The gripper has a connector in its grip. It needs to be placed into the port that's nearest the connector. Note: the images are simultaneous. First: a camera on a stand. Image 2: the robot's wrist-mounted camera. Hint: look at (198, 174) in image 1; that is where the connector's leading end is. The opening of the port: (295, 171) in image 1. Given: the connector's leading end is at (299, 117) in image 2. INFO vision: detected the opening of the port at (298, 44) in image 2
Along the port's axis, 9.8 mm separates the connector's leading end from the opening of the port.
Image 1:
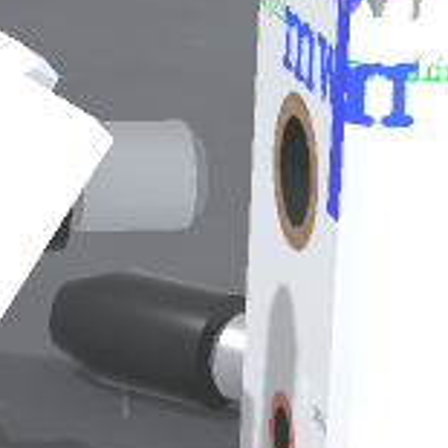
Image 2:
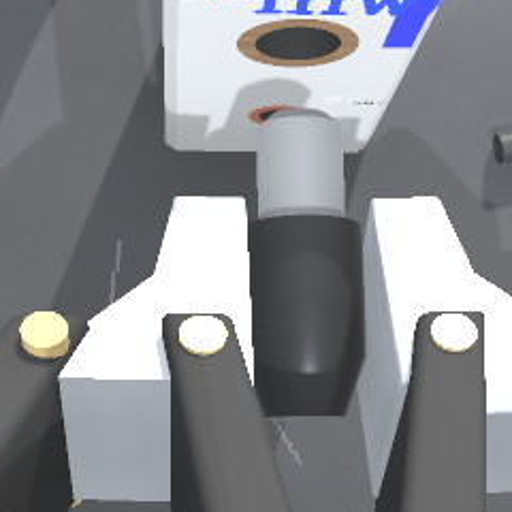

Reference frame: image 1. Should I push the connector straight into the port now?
Yes. It's lined up and straight, so push it straight in.

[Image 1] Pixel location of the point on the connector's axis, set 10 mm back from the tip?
(97, 176)

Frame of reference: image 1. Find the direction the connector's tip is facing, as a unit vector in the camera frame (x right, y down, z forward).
[0.94, -0.08, 0.33]

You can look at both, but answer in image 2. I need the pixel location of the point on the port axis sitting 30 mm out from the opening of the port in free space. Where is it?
(303, 280)

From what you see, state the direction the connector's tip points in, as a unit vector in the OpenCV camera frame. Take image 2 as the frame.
[0.00, -0.90, 0.43]

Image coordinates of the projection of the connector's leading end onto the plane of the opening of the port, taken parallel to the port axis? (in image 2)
(297, 44)

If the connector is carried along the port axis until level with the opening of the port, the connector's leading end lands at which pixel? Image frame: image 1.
(295, 172)
